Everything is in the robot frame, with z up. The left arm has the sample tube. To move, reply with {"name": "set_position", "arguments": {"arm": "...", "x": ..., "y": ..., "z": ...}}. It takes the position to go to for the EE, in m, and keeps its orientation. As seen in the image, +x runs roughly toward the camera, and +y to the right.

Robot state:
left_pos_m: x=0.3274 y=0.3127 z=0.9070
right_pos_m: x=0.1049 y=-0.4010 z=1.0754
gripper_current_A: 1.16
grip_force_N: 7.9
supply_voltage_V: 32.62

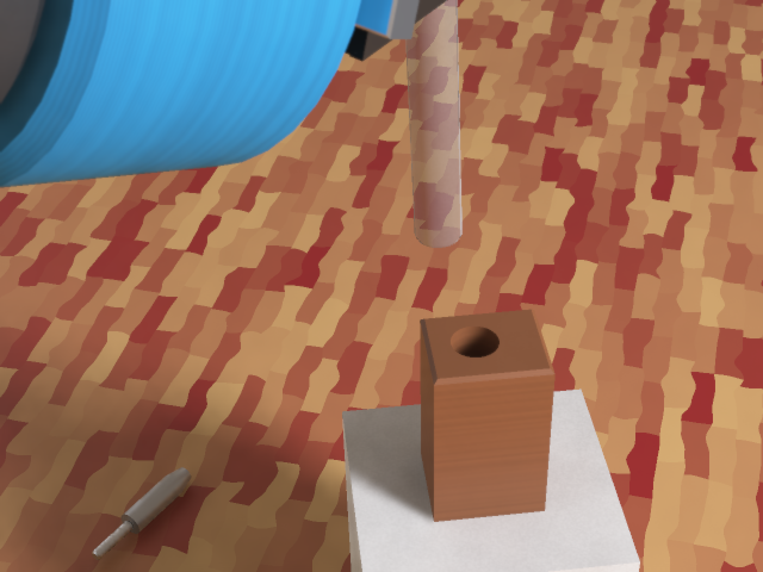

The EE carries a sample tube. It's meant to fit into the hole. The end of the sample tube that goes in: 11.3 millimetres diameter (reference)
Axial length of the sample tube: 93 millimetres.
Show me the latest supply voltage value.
32.62 V

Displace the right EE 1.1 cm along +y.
{"name": "set_position", "arguments": {"arm": "right", "x": 0.1049, "y": -0.3900, "z": 1.0754}}
